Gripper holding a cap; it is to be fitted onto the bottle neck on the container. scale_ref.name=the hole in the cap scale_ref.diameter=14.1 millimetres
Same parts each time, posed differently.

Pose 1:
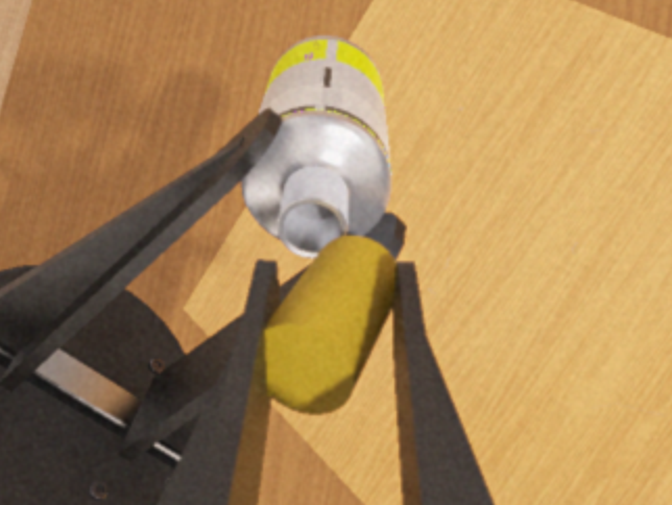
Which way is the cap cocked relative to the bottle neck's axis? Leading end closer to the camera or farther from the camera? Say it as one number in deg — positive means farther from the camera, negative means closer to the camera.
1.1
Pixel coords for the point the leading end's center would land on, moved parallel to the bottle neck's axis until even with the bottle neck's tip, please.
(358, 260)
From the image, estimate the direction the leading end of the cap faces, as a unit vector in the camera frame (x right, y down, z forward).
[0.28, -0.42, 0.86]

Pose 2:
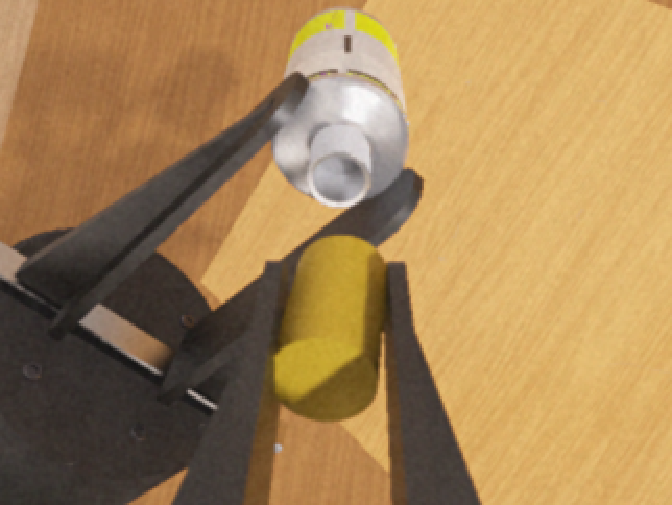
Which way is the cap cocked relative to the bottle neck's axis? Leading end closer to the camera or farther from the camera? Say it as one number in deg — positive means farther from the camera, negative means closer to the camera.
0.1
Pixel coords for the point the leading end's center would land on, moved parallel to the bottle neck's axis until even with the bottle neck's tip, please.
(344, 215)
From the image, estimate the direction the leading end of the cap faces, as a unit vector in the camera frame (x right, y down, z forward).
[0.06, -0.49, 0.87]

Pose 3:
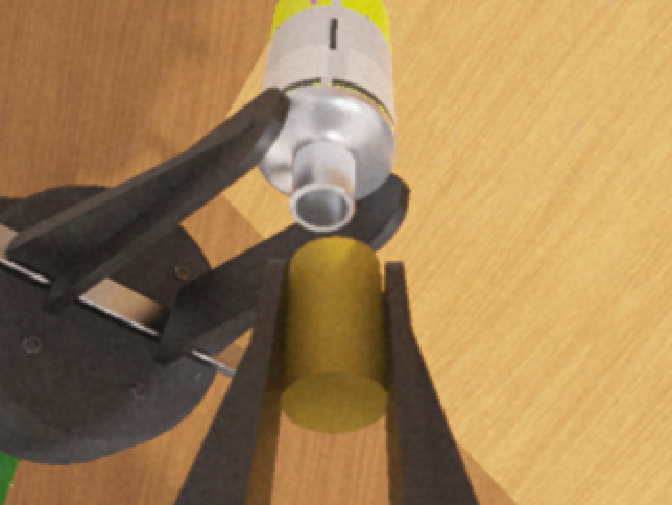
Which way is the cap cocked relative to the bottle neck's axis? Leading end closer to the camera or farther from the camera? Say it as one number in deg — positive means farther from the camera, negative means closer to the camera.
1.6
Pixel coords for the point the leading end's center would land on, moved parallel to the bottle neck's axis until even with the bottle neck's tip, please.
(337, 209)
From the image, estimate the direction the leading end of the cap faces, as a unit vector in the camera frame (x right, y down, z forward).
[-0.04, -0.66, 0.75]

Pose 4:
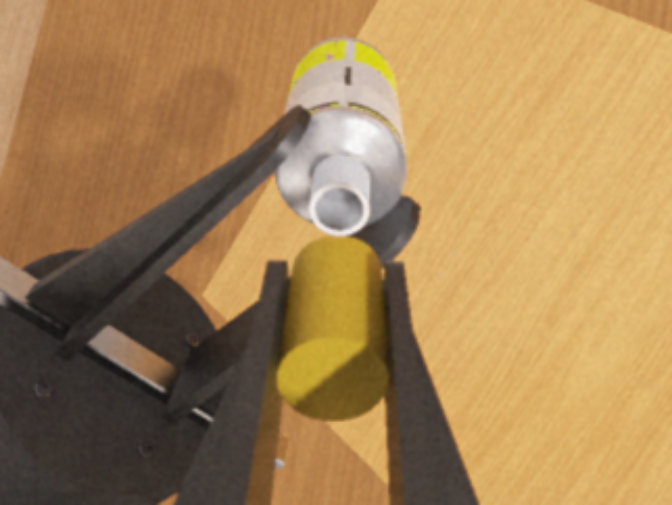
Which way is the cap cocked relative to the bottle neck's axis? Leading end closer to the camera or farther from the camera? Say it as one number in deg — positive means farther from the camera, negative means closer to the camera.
0.0
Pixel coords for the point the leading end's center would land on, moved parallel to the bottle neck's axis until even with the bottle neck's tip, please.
(339, 209)
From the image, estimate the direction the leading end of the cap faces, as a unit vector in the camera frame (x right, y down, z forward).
[-0.03, -0.48, 0.87]

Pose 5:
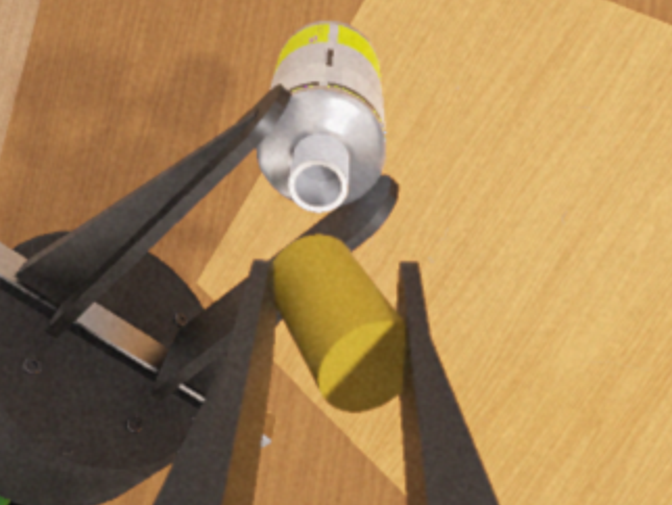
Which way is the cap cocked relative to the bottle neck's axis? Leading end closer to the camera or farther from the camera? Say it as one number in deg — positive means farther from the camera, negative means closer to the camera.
5.3
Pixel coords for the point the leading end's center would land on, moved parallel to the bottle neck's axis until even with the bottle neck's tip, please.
(318, 196)
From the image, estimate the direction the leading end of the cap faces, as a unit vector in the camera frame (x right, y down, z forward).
[-0.39, -0.42, 0.82]

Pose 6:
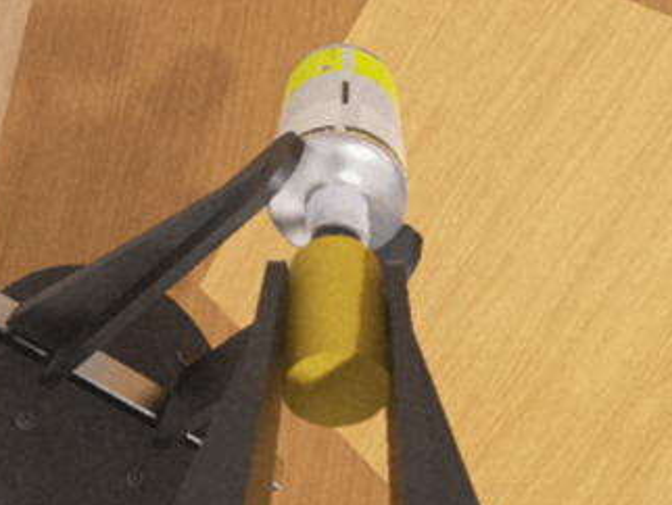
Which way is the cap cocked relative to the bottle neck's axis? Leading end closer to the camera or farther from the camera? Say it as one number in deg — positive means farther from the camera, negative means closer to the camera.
-2.4
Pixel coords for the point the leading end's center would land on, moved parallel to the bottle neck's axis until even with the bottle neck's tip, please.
(335, 240)
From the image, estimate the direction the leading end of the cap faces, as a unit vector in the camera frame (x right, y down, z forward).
[-0.06, -0.56, 0.83]

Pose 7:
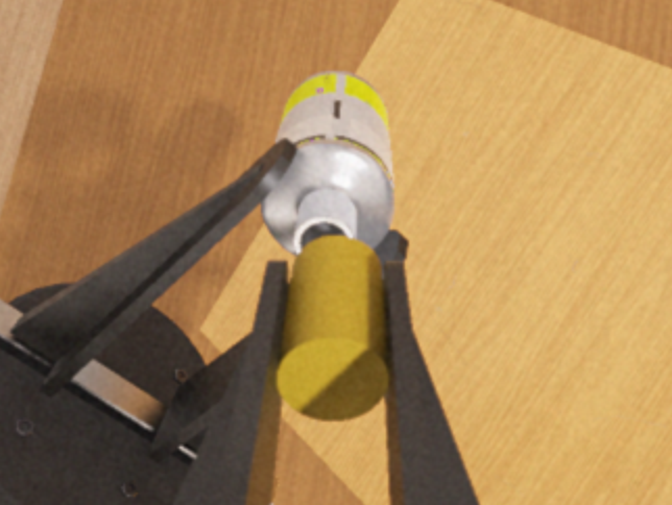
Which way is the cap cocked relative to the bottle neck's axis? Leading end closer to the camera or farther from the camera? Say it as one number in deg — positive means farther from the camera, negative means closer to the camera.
-2.5
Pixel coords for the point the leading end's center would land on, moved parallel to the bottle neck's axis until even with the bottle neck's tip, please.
(339, 225)
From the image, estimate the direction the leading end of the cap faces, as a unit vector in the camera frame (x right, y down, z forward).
[-0.03, -0.48, 0.87]

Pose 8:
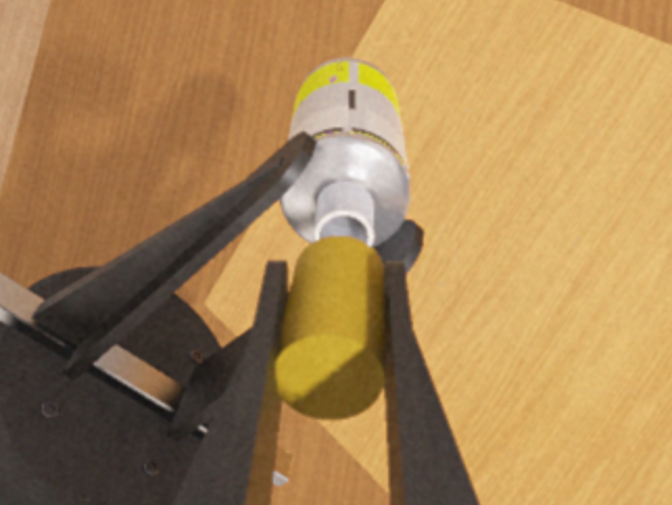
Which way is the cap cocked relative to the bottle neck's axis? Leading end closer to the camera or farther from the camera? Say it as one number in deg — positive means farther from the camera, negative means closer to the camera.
0.9
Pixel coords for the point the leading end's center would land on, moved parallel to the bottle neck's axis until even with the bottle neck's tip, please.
(341, 212)
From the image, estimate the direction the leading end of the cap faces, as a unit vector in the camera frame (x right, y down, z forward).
[0.01, -0.47, 0.88]
